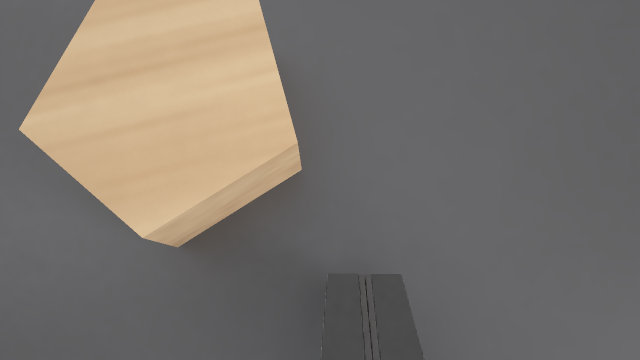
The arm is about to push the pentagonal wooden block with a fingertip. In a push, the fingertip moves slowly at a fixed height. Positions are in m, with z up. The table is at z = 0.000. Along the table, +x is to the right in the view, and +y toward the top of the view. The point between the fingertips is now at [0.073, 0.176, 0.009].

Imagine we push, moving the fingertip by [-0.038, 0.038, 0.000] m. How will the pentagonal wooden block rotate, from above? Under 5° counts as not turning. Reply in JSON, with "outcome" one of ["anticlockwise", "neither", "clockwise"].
{"outcome": "neither"}
